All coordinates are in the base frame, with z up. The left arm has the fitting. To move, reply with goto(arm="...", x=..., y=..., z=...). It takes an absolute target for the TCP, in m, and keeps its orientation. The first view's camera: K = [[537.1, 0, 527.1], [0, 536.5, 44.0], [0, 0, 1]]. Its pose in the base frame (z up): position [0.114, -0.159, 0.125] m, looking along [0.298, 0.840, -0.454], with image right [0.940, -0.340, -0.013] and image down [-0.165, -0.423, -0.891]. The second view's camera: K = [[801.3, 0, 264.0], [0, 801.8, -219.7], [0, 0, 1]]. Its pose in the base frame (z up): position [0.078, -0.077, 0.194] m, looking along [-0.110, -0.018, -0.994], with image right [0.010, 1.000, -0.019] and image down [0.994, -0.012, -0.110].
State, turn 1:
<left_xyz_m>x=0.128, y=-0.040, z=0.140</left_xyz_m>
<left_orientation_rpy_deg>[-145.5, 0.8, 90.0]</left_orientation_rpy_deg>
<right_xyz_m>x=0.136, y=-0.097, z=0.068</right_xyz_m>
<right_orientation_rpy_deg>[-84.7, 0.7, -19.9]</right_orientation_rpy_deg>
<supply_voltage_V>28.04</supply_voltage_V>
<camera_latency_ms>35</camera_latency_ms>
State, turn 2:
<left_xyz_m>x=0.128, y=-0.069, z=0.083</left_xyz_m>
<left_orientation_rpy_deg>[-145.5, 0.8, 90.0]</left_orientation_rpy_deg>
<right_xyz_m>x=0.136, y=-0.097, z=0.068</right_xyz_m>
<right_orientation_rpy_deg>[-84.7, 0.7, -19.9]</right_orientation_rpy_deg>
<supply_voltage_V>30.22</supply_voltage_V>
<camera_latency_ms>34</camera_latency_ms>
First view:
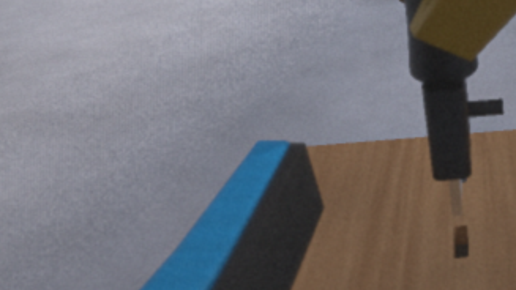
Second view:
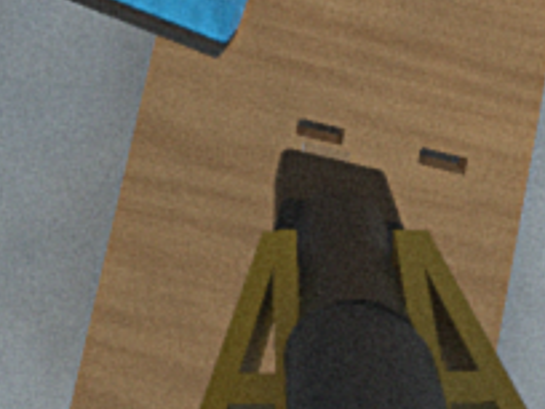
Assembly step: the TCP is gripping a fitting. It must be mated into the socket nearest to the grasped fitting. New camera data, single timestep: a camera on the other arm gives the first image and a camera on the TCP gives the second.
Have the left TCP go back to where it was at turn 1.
goto(arm="left", x=0.128, y=-0.040, z=0.140)
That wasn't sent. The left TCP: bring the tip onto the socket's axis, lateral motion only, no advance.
goto(arm="left", x=0.128, y=-0.069, z=0.083)
